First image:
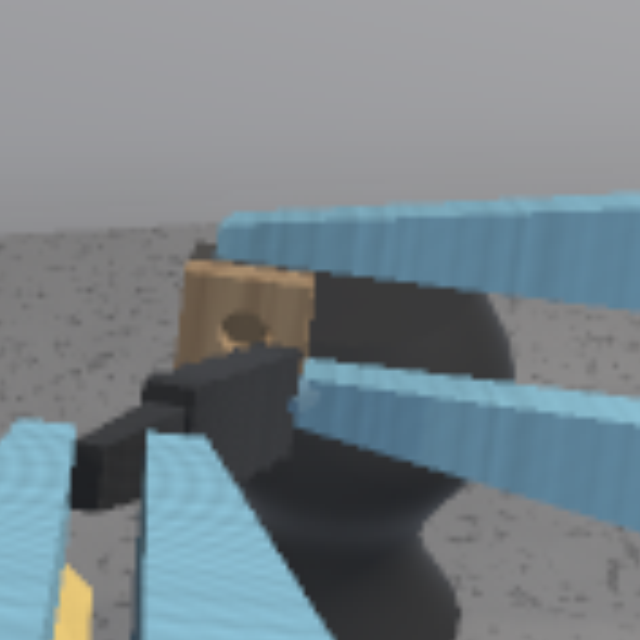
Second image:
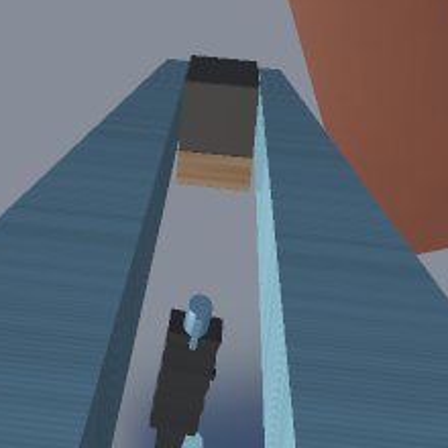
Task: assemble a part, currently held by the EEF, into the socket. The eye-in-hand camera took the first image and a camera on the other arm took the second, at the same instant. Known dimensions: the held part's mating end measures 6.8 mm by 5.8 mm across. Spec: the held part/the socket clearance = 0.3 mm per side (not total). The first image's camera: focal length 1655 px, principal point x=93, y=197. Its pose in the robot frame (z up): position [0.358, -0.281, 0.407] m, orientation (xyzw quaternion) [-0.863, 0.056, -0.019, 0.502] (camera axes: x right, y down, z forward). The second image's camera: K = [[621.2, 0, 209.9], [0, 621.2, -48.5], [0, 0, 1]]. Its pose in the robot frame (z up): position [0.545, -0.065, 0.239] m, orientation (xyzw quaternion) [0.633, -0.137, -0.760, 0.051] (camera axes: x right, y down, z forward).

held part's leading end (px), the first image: x=288, y=392
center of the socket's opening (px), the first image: x=242, y=333
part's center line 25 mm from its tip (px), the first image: x=226, y=418
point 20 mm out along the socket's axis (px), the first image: x=236, y=367
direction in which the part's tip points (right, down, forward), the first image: [0.38, 0.00, 0.93]
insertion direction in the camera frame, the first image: [0.13, -0.13, 0.98]
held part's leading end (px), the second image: x=200, y=305
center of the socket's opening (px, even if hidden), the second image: x=214, y=168
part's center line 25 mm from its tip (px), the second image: x=184, y=372
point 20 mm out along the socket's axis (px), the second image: x=207, y=245
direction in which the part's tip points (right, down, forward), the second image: [0.16, -0.90, -0.41]
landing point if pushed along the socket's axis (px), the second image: x=211, y=183
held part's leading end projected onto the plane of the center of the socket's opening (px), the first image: x=292, y=337
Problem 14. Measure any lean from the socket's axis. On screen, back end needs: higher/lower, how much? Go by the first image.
Lower, 7°
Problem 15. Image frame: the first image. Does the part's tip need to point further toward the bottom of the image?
No
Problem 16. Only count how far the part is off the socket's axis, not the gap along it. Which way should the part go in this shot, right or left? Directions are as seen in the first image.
It should go left.
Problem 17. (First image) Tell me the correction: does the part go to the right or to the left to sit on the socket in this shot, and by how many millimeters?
To the left, 6.9 millimeters
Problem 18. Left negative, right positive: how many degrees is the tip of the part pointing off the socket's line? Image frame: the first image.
15°
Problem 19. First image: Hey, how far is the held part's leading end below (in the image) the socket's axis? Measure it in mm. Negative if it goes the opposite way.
0.4
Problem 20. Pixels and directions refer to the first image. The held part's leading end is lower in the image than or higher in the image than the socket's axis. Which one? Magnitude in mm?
0.4 mm lower
